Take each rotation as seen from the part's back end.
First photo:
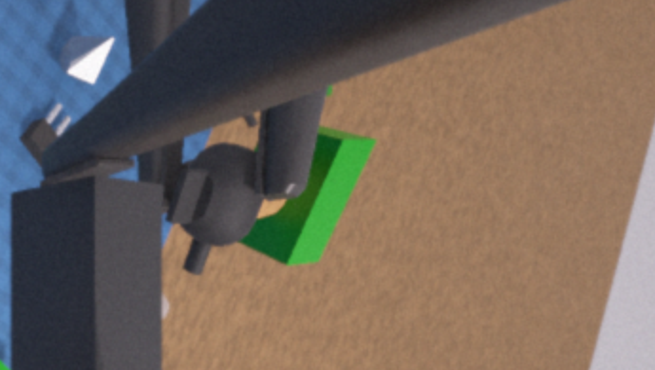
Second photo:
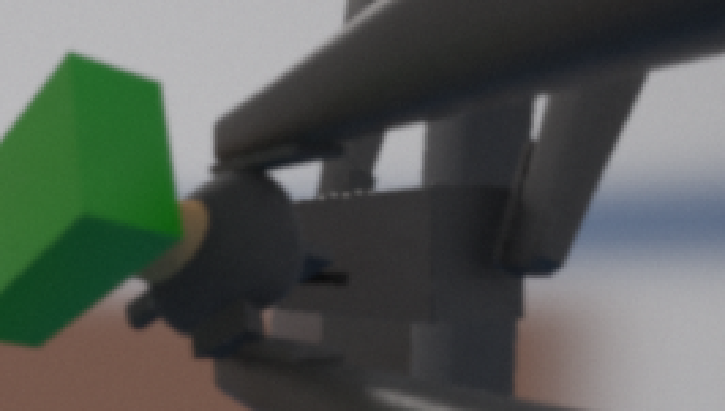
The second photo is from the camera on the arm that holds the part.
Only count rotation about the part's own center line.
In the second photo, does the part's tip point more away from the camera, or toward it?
away

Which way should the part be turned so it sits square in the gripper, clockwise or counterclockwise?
clockwise
